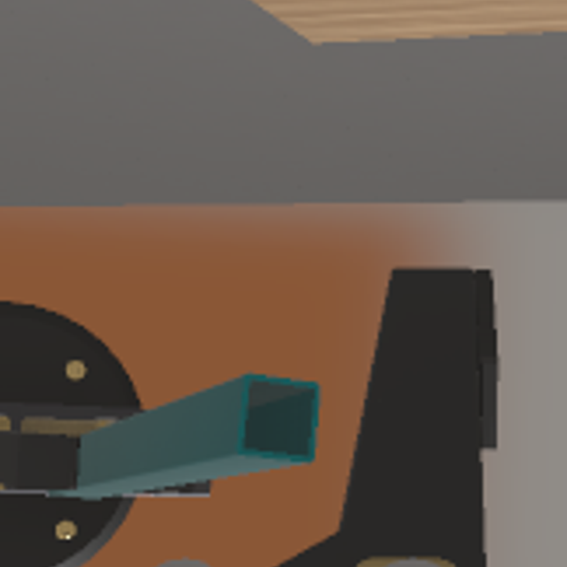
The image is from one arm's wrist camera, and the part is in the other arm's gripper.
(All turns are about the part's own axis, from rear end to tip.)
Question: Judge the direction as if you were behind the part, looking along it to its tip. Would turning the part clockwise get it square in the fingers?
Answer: Yes
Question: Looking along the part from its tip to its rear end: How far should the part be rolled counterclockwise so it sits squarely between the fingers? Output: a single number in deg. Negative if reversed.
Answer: 5
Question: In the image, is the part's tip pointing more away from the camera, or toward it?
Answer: Toward
